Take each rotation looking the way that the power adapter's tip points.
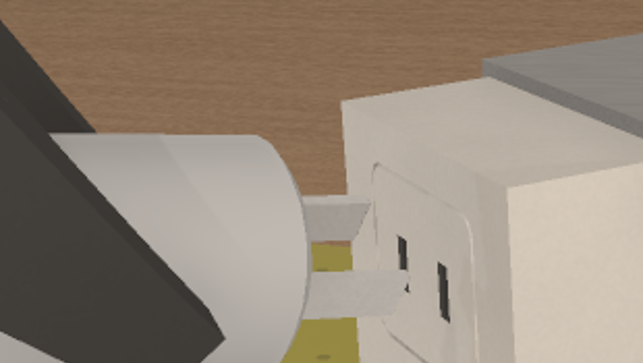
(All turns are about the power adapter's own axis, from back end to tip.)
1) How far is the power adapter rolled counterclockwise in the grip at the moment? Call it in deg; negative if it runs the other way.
-16

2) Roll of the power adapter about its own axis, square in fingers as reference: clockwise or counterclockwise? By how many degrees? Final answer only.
Clockwise, 16°
